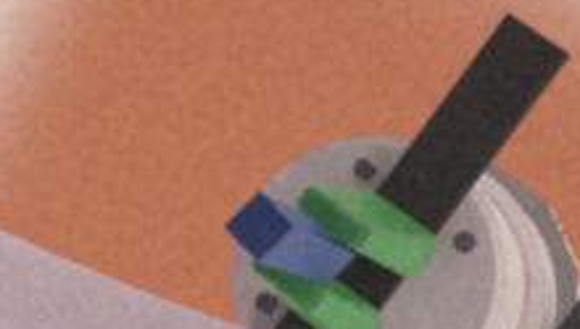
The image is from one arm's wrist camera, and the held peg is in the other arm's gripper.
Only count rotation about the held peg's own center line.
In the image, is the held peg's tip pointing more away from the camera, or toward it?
toward
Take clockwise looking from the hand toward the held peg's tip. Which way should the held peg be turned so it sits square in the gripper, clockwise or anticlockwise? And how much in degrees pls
clockwise, 9 deg
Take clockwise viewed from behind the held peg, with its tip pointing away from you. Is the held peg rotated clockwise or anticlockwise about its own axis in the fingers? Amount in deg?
anticlockwise, 9 deg
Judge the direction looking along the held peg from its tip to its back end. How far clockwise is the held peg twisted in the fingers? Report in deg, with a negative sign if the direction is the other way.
9
